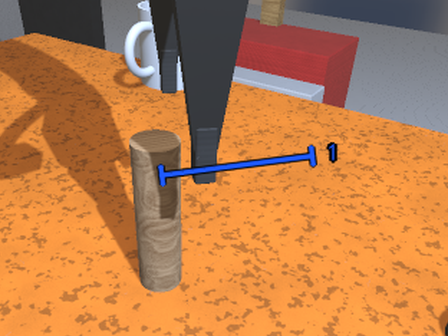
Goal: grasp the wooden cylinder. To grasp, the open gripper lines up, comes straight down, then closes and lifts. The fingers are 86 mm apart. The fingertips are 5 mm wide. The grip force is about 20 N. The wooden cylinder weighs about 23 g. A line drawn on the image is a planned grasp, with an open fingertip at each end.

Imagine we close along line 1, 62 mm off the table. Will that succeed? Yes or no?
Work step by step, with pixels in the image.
Open fingertips: (161, 175) and (312, 155)
Way in: a finger hits the wooden cylinder at (158, 129).
Answer: No
